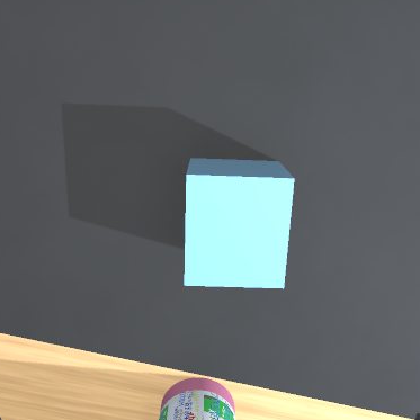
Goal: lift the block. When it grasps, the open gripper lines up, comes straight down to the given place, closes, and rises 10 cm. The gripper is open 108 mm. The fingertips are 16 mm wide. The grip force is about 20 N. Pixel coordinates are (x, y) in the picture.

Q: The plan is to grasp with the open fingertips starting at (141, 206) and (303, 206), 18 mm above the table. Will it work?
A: Yes.
